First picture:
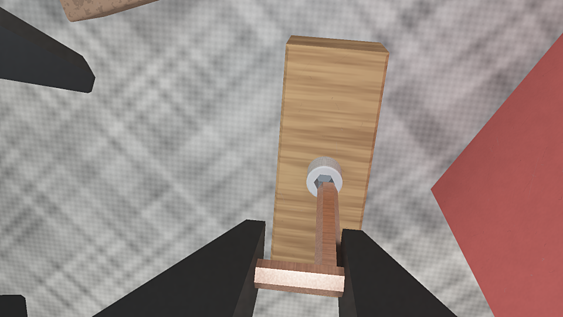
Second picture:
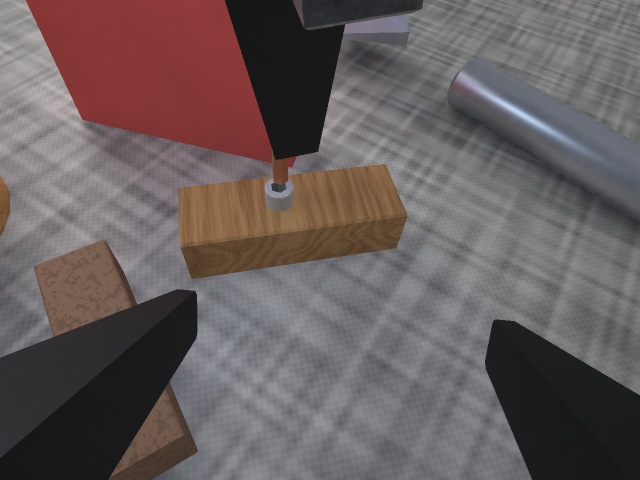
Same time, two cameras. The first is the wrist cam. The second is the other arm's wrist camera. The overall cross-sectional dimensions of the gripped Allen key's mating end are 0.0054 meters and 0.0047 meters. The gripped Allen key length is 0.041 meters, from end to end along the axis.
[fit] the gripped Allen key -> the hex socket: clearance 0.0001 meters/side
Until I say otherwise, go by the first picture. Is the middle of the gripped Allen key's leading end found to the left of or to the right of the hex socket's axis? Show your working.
Tip at (327, 189), hex socket at (324, 183)
Gap along the axis ≈ 2.3 mm
Pushed straight in, it lands at (327, 185)
Its miss has a component of 3.1 px to the right
Scale that way ≈ 3.7 px/mm
Offset = 3.1 / 3.7 = 0.8 mm
Answer: Right
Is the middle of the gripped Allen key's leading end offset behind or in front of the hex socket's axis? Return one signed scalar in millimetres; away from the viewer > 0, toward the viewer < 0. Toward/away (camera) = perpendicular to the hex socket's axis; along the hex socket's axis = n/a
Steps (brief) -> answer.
The first picture: tip at (327, 189), hex socket at (324, 183)
The second picture: tip at (280, 179), hex socket at (278, 186)
Let g be the gap along the axis, d the offset away from the first picture's camera, and s the offset to the right in the first picture
s ≈ 0.8 mm
In the first picture it looks 1.7 mm out along the axis: 0.42 g + 0.91 d - 0.01 s = 1.7
In the second picture it looks 2.3 mm out along the axis: 0.68 g + 0.18 d + 0.71 s = 2.3
Solving: g = 2.3 mm, d = 0.8 mm
Answer: 0.8
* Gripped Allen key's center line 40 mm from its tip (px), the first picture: (328, 285)
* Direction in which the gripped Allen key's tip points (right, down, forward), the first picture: [0.09, -0.37, 0.92]
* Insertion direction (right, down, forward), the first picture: [0.09, -0.37, 0.92]
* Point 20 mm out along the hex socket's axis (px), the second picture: (277, 141)
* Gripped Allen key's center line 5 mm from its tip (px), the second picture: (280, 169)
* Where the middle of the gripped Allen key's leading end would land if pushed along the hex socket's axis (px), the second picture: (280, 184)
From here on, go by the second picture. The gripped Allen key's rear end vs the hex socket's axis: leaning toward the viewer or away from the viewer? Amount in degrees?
0 degrees
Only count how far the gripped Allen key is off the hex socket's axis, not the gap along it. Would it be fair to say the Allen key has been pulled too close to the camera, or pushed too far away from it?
pushed
